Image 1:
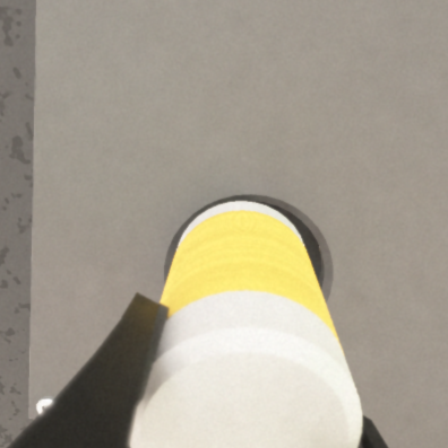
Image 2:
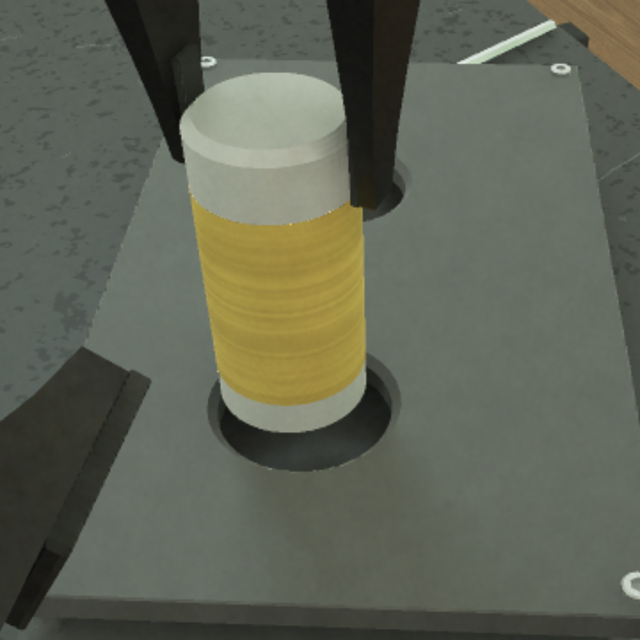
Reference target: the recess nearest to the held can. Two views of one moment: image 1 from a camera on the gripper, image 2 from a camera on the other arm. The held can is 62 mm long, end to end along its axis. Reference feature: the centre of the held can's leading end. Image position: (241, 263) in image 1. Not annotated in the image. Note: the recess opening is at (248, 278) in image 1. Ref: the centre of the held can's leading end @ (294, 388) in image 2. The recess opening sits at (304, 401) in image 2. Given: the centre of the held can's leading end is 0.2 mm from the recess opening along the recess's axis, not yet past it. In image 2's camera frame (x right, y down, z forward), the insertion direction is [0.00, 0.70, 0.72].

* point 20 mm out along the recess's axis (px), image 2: (298, 324)
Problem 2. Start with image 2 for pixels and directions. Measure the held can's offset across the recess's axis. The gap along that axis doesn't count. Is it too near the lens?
No
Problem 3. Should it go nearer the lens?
Yes
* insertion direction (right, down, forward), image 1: [-0.02, -0.45, 0.89]
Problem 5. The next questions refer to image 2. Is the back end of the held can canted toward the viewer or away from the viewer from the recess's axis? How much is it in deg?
0.1 degrees toward
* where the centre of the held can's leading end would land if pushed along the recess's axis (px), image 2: (294, 389)
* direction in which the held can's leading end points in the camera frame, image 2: [0.00, 0.69, 0.72]
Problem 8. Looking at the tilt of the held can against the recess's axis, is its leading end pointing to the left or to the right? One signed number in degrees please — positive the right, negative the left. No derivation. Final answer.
0.0
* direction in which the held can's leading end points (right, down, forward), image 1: [-0.02, -0.45, 0.89]
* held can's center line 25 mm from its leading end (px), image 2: (285, 290)
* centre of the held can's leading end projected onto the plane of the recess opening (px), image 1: (241, 263)
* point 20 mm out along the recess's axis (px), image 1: (250, 317)
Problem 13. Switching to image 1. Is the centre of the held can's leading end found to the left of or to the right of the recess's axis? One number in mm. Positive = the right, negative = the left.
-2
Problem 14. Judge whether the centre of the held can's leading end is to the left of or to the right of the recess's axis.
left
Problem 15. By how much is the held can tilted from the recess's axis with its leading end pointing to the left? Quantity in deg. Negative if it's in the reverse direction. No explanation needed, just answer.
0.0
